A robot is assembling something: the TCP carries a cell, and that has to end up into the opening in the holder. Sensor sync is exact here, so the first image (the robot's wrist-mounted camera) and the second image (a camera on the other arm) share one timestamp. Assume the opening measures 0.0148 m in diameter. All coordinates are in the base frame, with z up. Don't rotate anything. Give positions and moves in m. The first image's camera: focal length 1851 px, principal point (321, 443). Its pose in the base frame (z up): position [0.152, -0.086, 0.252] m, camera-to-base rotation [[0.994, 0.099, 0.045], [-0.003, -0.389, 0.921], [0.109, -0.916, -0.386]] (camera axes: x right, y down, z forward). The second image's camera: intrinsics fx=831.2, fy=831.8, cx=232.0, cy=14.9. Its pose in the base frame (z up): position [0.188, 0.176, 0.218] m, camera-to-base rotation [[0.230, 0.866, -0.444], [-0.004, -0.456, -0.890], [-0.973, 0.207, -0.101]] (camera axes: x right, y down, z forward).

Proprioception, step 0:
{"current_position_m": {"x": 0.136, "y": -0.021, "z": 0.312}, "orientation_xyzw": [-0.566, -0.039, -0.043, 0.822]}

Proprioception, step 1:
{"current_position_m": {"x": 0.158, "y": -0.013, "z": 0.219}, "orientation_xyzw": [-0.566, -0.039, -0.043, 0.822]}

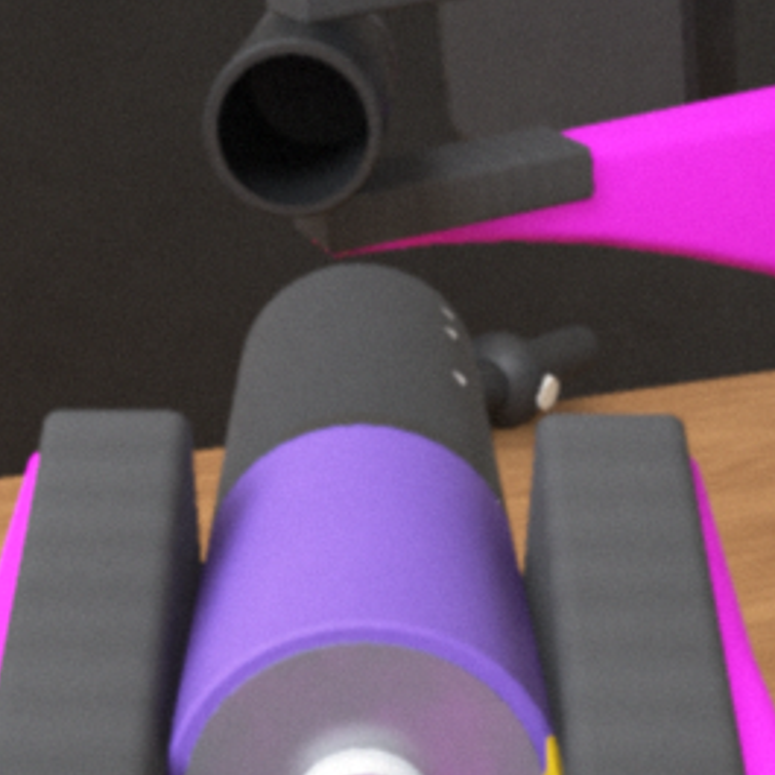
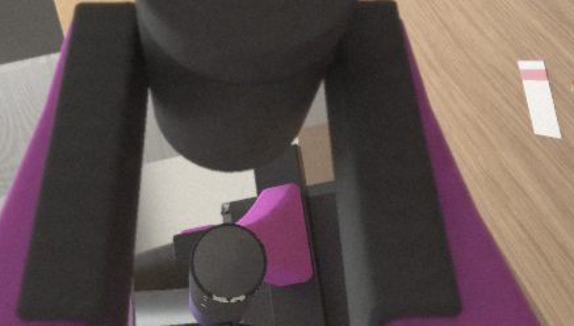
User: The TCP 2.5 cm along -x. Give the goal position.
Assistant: {"x": 0.133, "y": -0.013, "z": 0.219}

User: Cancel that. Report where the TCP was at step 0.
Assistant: {"x": 0.136, "y": -0.021, "z": 0.312}

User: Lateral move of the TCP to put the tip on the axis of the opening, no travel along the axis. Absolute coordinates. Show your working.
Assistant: Now at {"x": 0.158, "y": -0.013, "z": 0.219}
Move by {"x": -0.010, "y": 0.001, "z": 0.000}
x: 0.158 - 0.010 = 0.148
y: -0.013 + 0.001 = -0.012
z: 0.219 + 0.000 = 0.219
Answer: {"x": 0.148, "y": -0.012, "z": 0.219}
